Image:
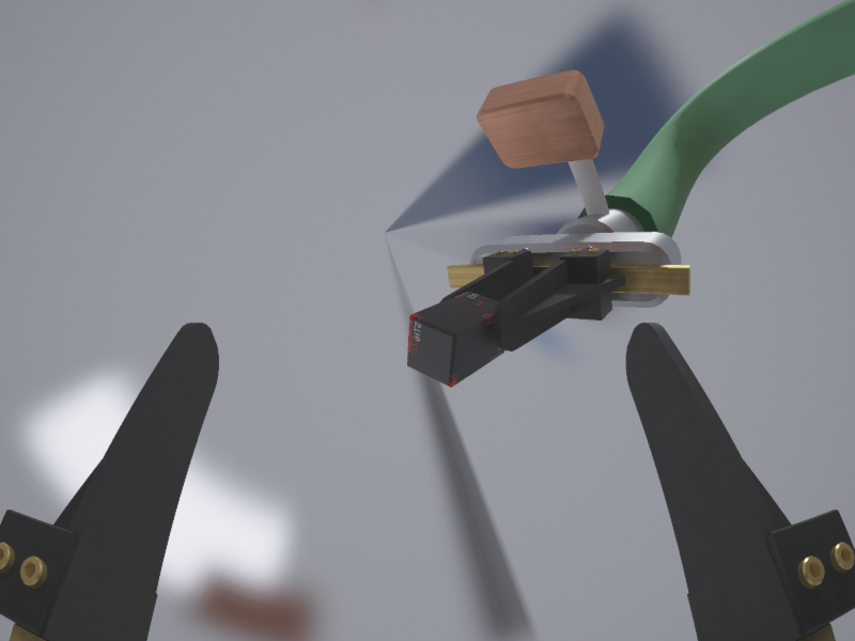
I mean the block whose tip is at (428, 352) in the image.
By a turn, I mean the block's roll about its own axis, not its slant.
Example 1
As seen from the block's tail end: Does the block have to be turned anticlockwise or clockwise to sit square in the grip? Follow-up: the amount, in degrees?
Clockwise, 15°
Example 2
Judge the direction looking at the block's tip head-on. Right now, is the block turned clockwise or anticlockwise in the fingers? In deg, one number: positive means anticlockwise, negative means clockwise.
-15
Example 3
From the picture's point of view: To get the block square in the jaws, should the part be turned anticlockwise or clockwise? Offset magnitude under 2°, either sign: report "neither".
Anticlockwise
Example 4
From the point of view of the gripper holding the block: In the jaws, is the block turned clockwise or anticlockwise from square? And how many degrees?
Anticlockwise, 15°
